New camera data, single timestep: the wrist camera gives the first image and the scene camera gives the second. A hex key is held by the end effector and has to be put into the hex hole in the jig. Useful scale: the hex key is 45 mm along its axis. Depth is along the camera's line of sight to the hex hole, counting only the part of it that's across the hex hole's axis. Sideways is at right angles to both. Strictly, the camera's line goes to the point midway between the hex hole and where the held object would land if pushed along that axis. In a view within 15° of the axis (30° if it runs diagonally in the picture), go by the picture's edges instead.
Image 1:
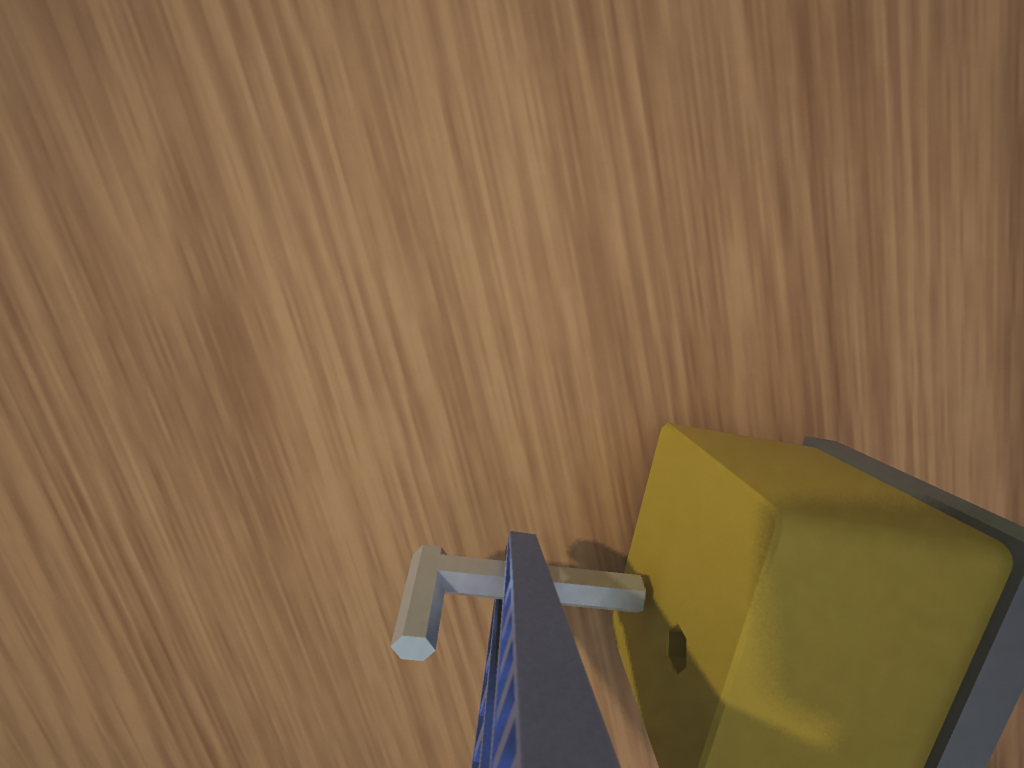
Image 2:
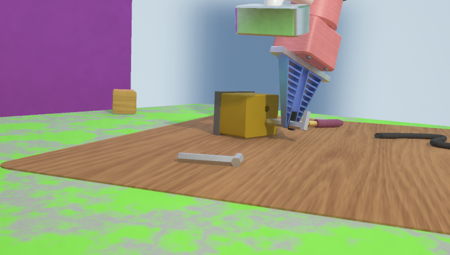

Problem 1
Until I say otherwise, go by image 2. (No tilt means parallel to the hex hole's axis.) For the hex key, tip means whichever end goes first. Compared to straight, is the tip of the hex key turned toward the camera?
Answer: Yes
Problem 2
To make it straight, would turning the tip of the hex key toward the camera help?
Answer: No
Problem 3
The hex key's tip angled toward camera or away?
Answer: toward
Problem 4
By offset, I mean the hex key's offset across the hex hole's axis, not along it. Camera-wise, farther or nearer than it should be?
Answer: Farther
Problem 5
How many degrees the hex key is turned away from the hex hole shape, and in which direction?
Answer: 16° clockwise
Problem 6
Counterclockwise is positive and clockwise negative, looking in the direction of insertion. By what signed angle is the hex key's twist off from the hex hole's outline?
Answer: -16°
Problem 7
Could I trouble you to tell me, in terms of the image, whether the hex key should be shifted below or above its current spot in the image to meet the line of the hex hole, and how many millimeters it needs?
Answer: Above, 12.4 mm
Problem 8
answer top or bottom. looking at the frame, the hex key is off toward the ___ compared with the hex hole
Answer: bottom
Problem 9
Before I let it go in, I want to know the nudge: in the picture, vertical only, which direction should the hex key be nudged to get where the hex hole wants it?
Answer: Up
